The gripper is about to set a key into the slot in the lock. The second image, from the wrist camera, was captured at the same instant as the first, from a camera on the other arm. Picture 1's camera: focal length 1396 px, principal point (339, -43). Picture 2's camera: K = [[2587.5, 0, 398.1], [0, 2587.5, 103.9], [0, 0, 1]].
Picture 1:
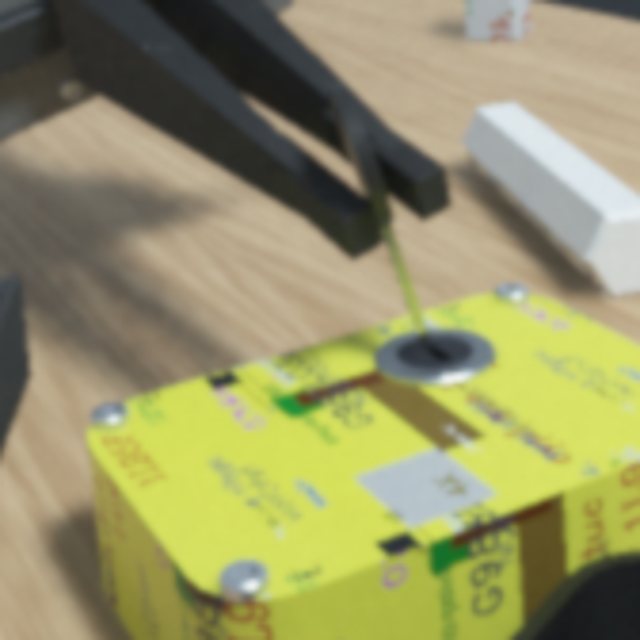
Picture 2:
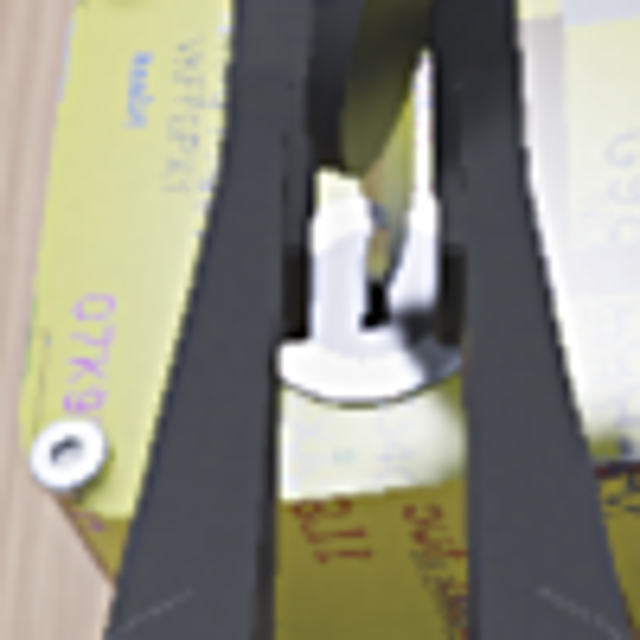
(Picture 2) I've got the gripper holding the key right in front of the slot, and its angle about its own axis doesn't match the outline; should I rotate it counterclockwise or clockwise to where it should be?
Rotate it 19.6° counterclockwise.
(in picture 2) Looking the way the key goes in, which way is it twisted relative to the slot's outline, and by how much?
Clockwise, 19.6°
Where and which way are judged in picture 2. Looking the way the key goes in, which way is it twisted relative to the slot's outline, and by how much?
Clockwise, 19.6°
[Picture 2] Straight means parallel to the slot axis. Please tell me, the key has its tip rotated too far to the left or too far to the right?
Too far to the left.
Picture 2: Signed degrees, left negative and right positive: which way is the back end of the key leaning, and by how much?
+11.5°
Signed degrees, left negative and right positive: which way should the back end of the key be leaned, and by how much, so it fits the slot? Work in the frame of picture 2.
-11.5°
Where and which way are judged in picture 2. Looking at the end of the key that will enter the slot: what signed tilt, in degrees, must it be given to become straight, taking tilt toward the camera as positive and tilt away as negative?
8.2°
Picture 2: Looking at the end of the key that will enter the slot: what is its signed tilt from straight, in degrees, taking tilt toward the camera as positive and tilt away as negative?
-8.2°
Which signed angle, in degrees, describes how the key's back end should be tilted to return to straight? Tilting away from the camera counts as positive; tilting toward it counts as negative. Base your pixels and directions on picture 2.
+8.2°
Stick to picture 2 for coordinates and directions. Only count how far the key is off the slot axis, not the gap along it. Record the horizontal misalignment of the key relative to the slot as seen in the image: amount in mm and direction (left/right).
1.4 mm right
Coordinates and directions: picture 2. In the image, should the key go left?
Yes
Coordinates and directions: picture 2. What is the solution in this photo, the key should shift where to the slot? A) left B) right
A
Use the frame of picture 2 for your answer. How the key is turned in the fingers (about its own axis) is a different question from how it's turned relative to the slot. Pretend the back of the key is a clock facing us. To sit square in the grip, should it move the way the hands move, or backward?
It should move backward, 20.0°.
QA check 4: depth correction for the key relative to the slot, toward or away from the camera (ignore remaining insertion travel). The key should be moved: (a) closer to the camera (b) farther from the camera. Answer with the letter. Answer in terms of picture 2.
b
